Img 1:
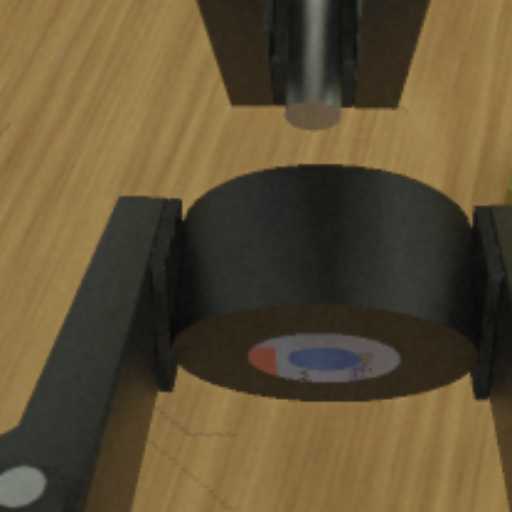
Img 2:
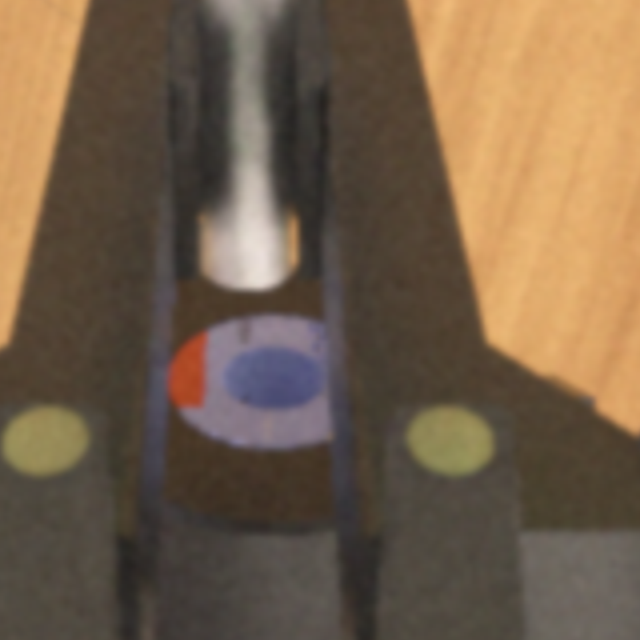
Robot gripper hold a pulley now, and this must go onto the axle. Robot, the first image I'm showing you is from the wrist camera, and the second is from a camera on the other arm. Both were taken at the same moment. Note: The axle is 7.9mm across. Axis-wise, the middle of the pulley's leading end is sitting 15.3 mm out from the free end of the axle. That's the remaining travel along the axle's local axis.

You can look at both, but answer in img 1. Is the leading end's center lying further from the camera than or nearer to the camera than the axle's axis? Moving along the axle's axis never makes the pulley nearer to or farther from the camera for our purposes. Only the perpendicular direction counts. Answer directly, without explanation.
further

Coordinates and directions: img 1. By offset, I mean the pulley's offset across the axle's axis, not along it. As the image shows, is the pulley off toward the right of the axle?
Yes

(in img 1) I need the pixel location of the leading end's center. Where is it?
(326, 229)

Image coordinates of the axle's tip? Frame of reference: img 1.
(312, 116)

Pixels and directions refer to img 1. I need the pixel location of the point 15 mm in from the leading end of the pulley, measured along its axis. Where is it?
(324, 333)

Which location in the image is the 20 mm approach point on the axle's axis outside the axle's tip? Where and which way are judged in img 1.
(308, 245)

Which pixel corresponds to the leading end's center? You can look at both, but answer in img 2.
(273, 377)

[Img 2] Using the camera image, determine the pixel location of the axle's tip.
(248, 262)

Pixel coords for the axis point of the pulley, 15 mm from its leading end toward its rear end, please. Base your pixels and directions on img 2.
(272, 511)

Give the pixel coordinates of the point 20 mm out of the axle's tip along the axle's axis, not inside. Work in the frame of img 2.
(248, 455)

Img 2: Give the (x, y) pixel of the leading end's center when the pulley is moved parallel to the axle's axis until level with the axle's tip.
(274, 231)

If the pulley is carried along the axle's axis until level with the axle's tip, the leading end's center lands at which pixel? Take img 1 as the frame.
(329, 134)
